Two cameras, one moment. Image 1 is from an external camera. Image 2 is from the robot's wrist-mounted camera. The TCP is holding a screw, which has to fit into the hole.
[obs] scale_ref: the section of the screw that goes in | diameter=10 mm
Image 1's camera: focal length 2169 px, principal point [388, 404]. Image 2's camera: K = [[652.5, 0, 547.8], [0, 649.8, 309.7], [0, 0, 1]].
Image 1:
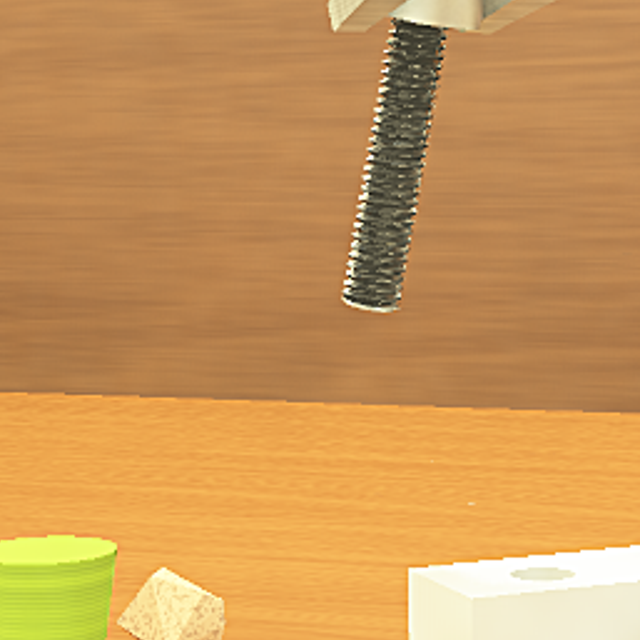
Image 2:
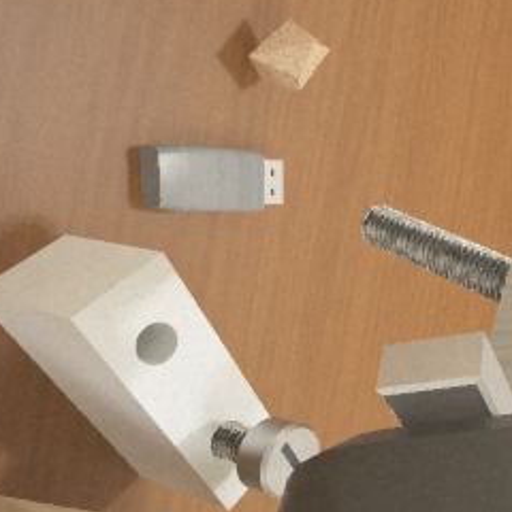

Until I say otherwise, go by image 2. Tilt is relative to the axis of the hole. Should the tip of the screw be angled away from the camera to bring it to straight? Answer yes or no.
no

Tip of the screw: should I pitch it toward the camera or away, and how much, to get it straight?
Toward, 2°

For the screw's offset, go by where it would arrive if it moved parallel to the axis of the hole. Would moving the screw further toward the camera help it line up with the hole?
Yes

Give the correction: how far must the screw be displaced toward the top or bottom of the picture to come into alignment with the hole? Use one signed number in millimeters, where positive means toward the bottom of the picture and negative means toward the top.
+37 mm

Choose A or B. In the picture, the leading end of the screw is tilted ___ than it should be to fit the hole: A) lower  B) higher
B

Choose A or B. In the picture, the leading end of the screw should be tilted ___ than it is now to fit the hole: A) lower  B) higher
A

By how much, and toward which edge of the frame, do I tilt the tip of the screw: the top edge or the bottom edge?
13° toward the bottom edge
